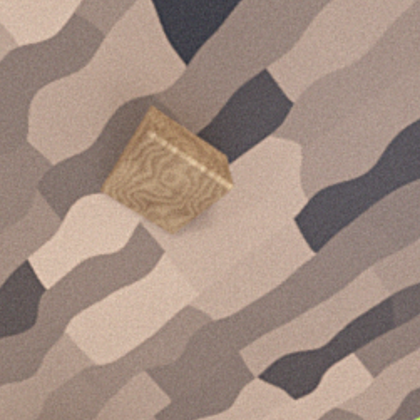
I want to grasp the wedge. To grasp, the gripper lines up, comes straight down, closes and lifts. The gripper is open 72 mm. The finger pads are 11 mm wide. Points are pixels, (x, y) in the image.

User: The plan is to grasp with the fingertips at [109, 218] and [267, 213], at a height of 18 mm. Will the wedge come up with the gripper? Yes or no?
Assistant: No
